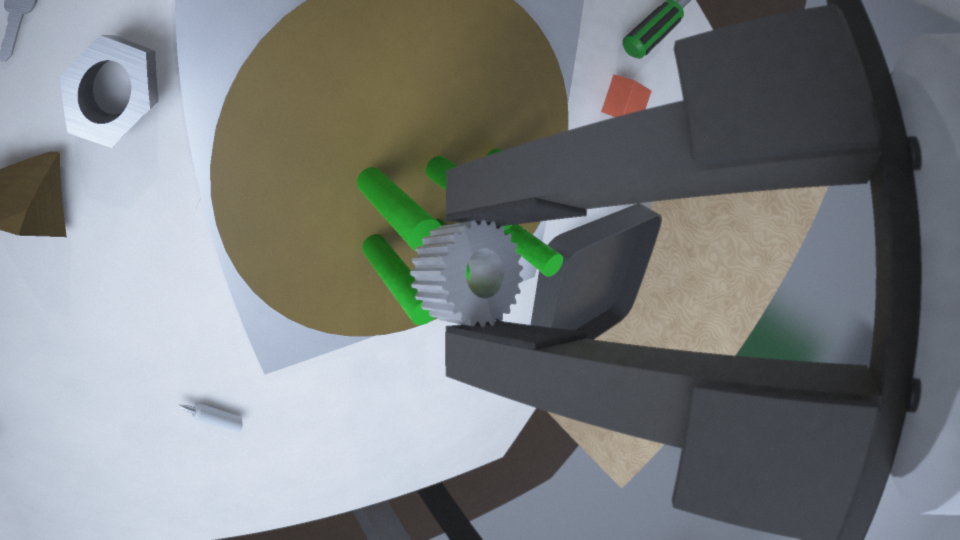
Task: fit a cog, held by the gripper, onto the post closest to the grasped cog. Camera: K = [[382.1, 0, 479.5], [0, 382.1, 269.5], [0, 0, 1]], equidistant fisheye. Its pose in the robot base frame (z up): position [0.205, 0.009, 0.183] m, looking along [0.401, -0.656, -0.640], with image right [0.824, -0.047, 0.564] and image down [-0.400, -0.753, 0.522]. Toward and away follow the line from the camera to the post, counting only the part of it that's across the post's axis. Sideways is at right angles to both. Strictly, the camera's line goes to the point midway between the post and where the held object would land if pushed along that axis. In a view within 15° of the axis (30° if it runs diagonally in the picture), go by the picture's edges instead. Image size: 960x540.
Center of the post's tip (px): (426, 236)
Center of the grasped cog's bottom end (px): (452, 273)
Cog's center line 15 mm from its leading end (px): (482, 273)
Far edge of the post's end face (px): (435, 246)
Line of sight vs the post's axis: 41°
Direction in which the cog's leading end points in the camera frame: [-0.64, 0.00, 0.77]
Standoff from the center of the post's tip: 20.4 mm
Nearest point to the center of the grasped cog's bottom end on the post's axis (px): (455, 265)
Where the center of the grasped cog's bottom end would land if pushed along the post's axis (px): (424, 243)
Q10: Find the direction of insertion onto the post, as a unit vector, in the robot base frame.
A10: [0.00, 0.00, -1.00]
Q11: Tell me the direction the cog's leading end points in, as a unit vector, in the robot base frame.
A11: [-0.22, -0.48, -0.85]
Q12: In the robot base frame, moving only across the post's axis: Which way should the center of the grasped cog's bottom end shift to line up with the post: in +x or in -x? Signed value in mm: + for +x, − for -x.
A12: 1.4
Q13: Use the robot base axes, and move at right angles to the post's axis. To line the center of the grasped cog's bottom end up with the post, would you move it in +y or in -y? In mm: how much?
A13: +y, 2.8 mm
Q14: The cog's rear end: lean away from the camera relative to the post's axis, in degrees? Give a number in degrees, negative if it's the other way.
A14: -20
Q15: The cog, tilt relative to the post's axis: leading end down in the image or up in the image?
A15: Down
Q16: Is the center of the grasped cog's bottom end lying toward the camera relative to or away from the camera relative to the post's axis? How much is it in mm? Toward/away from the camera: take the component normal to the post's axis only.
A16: Away, 1.8 mm
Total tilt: 32°
